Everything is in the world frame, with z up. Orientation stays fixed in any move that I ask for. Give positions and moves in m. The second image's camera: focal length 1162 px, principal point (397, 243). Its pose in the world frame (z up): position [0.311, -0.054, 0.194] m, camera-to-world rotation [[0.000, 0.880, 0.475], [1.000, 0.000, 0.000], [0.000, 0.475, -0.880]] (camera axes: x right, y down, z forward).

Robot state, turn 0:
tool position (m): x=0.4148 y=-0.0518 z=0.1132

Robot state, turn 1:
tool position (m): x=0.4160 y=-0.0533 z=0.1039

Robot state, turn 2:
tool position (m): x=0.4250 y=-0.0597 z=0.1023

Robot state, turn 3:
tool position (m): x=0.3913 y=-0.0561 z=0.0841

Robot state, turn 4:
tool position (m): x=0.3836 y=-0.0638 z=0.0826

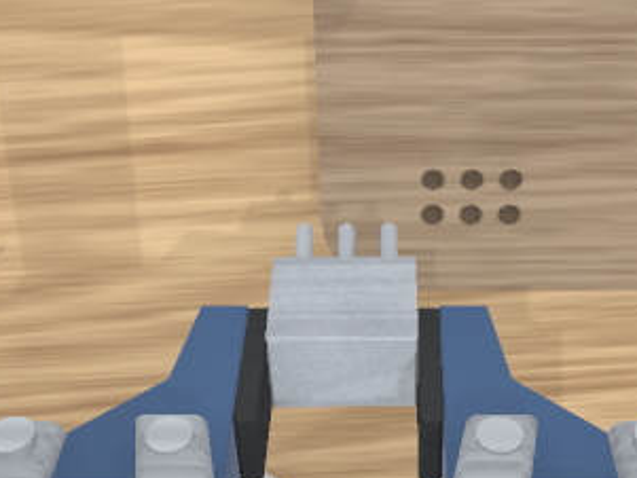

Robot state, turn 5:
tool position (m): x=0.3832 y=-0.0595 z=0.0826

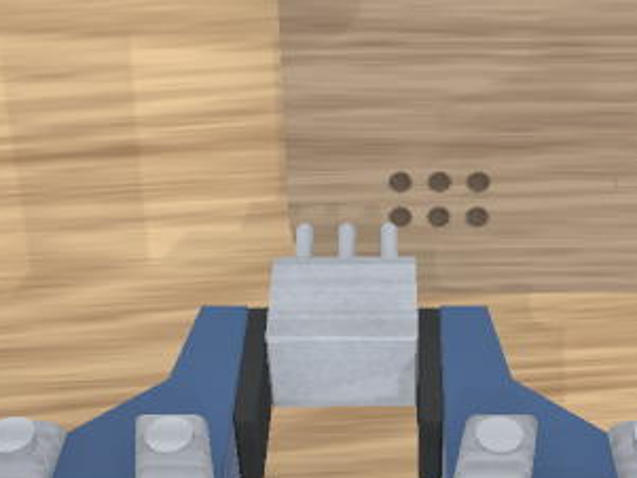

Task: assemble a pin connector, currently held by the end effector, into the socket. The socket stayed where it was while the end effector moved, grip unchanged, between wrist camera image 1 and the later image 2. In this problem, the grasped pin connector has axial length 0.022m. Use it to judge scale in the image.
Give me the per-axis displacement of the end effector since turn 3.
x=-0.0081 y=-0.0034 z=-0.0015
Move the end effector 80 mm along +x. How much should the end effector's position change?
x=0.0800 y=0.0000 z=0.0000
